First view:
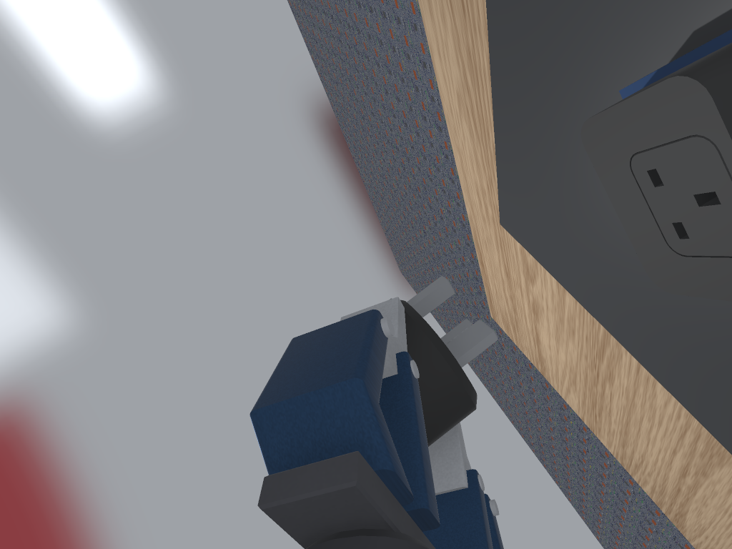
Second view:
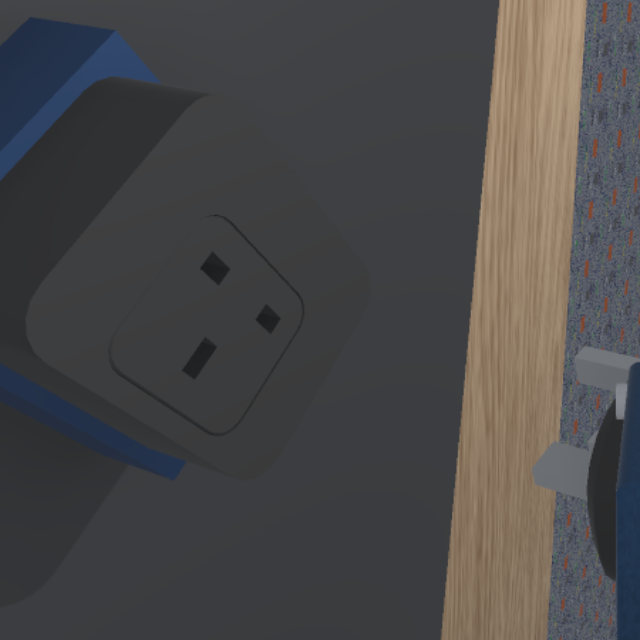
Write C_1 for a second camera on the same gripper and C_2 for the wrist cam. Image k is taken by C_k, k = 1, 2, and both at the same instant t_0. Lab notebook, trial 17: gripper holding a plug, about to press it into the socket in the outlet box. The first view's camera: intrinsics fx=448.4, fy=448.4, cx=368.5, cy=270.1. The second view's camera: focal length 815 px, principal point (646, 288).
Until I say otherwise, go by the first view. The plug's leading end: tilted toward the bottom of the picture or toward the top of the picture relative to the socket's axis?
Up
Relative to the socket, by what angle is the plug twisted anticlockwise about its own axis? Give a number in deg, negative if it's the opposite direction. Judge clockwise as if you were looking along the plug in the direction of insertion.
-24.4
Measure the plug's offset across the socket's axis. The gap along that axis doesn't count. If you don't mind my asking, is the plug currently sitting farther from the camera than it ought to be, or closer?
closer
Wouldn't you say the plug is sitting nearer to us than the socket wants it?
Yes
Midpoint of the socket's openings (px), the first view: (688, 201)
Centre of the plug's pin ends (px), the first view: (476, 318)
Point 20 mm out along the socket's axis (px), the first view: (640, 229)
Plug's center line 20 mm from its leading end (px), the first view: (429, 354)
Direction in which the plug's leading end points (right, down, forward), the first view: [0.80, -0.59, 0.08]
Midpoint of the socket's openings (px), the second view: (219, 329)
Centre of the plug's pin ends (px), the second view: (562, 436)
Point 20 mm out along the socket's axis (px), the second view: (291, 350)
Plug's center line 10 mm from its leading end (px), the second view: (607, 449)
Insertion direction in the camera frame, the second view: [-0.93, -0.21, 0.29]
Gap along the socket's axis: 85.5 mm
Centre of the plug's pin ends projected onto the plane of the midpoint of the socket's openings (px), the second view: (222, 338)
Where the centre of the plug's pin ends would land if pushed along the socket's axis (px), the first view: (688, 195)
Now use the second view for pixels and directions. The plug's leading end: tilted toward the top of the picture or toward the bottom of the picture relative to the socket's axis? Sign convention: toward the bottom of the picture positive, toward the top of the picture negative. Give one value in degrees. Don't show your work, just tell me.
0.4
